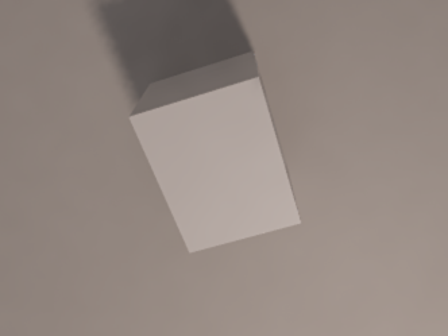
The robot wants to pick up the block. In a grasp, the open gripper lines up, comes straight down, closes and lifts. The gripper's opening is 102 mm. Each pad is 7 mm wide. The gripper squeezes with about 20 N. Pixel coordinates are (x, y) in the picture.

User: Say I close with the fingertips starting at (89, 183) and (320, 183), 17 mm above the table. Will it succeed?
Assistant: Yes.
